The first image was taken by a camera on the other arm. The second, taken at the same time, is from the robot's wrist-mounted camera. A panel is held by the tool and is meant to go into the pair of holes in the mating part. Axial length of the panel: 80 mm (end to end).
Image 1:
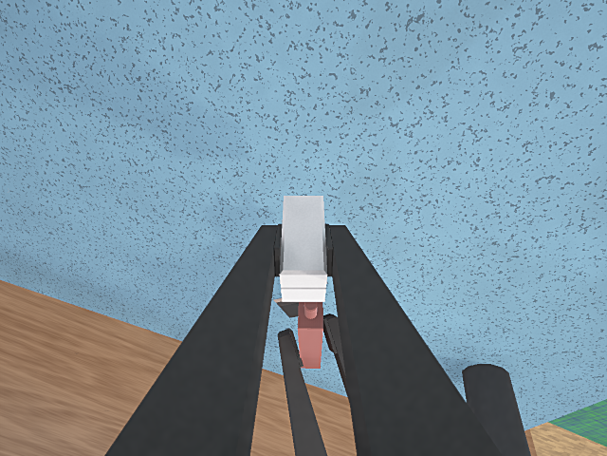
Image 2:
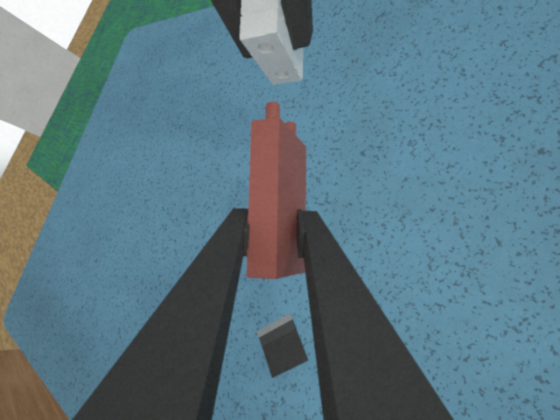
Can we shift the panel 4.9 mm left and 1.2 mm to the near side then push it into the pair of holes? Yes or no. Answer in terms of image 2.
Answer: Yes. It's already straight, so go ahead.
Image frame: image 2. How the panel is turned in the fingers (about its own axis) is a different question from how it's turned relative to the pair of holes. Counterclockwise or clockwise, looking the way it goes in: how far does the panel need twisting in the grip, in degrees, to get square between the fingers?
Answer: clockwise, 23 degrees
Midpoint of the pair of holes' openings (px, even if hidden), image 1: [303, 261]
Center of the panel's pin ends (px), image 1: [311, 284]
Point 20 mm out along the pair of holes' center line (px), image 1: [303, 282]
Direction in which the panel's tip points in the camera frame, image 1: [-0.02, -0.63, -0.78]
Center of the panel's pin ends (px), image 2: [282, 114]
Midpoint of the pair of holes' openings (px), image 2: [274, 62]
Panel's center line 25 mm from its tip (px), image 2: [281, 162]
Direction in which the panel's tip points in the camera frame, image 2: [0.02, -0.99, 0.13]
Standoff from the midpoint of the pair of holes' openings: 27.5 mm
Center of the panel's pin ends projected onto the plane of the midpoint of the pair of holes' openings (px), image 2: [283, 64]
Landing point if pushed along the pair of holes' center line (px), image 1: [312, 256]
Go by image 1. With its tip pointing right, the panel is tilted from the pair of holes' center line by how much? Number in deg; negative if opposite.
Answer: -1
